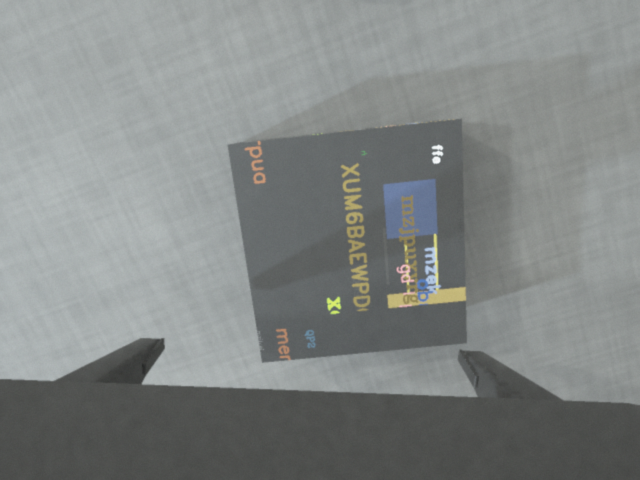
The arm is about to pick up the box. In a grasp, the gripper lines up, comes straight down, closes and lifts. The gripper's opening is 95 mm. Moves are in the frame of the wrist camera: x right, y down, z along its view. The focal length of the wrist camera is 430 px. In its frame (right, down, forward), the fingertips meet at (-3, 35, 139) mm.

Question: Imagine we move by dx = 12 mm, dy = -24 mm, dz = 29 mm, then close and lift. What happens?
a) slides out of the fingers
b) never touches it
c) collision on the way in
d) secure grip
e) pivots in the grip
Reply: d
